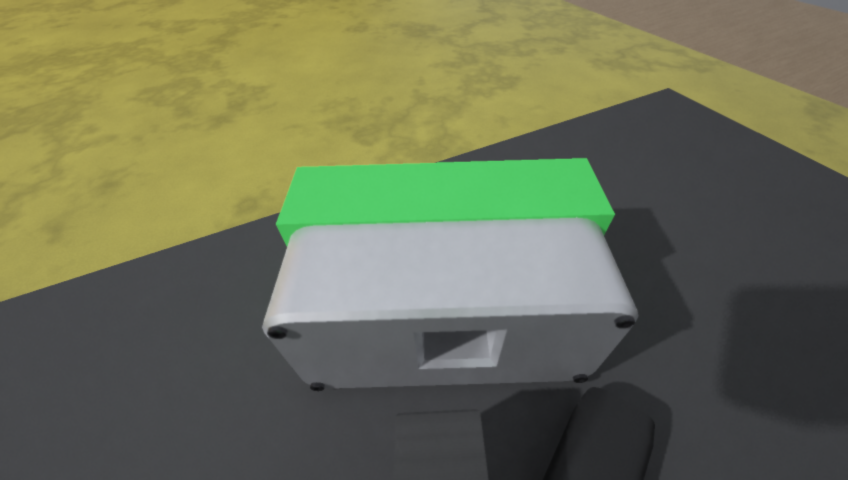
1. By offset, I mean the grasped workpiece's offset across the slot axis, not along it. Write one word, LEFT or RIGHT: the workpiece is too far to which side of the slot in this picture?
LEFT
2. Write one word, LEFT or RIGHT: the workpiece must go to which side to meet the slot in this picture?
RIGHT
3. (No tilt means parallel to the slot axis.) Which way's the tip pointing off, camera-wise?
Away from the camera.
